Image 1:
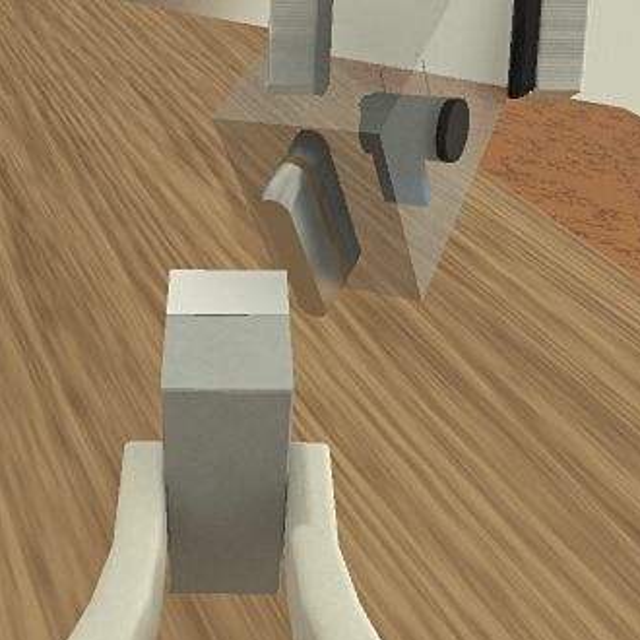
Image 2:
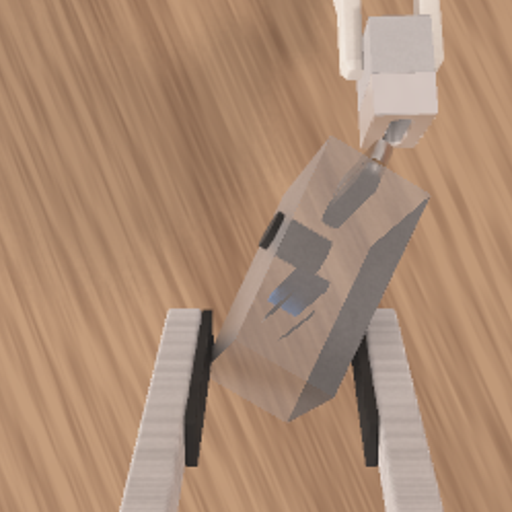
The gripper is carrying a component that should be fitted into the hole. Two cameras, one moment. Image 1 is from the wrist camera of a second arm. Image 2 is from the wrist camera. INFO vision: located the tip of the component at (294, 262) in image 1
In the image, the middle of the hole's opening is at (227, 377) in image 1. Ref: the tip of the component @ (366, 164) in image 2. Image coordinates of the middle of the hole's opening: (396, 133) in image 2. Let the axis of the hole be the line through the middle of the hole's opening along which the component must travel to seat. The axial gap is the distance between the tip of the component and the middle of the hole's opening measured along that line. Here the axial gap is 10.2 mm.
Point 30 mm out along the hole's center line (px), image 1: (228, 257)
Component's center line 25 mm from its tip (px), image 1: (367, 131)
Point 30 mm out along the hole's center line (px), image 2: (404, 255)
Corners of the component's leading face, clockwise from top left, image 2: (378, 137), (396, 147), (355, 190), (339, 180)
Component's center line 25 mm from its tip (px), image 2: (324, 253)
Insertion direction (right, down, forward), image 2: [-0.03, -0.97, 0.24]
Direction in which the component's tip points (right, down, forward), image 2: [0.41, -0.73, 0.54]
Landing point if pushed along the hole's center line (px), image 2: (364, 121)
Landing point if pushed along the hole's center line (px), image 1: (297, 305)
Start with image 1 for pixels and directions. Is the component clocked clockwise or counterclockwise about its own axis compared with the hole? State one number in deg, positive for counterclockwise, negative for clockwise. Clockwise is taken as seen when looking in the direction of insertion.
-15
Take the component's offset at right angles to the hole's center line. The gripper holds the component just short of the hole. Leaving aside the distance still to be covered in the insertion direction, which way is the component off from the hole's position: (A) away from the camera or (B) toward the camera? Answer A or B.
B
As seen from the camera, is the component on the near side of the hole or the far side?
near
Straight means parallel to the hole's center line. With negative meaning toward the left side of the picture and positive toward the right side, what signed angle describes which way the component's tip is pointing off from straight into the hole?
-27°
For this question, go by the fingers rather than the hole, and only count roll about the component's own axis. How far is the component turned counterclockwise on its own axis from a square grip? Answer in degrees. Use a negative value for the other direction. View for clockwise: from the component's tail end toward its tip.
-20
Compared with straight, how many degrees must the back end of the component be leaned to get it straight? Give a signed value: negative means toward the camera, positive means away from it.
+22°
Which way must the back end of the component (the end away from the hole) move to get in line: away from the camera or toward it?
Away from the camera
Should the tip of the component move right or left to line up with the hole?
Left
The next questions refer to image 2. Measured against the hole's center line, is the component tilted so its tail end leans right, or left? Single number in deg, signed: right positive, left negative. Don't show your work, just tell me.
-23
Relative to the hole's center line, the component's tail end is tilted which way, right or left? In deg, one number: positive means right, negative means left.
-23
